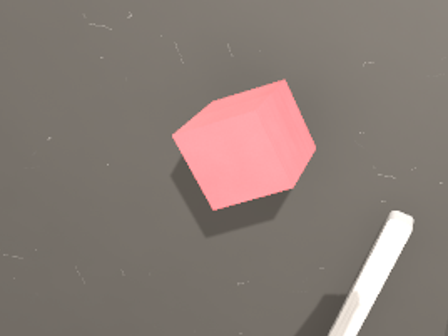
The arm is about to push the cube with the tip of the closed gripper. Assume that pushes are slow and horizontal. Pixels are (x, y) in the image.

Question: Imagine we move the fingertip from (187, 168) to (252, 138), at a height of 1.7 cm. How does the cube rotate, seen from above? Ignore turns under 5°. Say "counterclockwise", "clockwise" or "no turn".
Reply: no turn
